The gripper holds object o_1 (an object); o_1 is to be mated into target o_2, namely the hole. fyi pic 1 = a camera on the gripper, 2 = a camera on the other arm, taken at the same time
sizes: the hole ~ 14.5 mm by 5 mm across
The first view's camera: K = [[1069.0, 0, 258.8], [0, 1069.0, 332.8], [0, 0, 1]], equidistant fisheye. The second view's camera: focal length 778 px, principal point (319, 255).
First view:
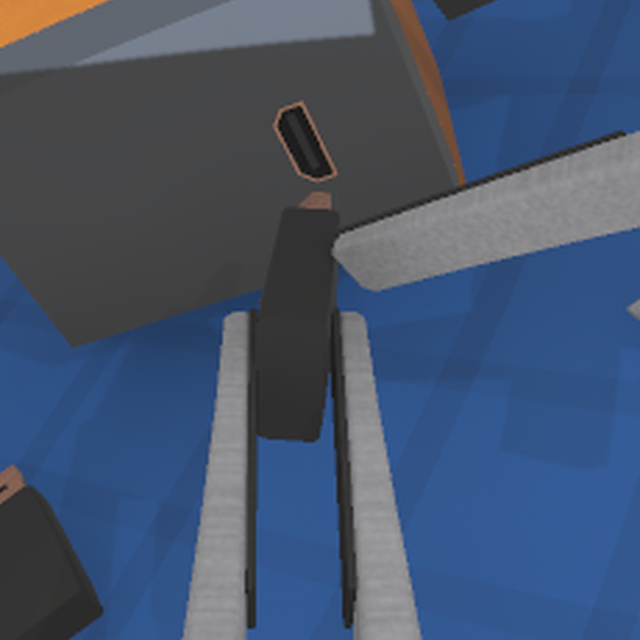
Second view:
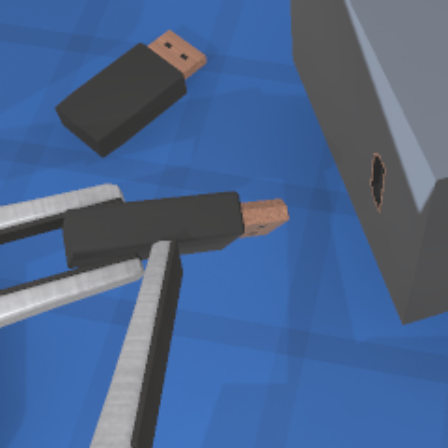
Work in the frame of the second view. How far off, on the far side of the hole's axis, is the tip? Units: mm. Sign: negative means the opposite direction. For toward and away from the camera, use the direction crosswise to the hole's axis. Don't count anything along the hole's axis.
1

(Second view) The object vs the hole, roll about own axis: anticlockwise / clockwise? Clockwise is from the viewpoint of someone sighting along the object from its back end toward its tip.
Clockwise

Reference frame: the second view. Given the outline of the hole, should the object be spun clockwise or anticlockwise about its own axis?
Anticlockwise

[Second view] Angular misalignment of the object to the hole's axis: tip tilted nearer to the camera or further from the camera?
Further

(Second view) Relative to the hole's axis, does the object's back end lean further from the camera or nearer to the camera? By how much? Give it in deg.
Nearer, 13.1 deg

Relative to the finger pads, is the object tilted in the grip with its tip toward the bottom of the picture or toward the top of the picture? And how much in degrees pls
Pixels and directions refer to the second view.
Down, 6.4 deg

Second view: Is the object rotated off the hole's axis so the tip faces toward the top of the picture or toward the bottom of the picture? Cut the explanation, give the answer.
Down
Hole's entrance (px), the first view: (303, 144)
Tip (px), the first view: (314, 235)
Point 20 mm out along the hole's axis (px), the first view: (307, 224)
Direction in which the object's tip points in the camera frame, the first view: [0.12, -0.51, 0.85]
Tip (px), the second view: (276, 215)
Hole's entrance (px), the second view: (377, 180)
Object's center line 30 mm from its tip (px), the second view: (115, 234)
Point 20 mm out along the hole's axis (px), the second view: (277, 208)
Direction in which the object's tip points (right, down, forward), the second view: [0.92, -0.13, 0.37]
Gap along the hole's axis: 20 mm
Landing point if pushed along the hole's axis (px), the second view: (377, 187)
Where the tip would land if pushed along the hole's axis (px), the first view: (309, 153)

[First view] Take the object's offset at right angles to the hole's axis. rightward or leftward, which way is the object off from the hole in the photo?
rightward

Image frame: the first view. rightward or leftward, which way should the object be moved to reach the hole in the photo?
leftward
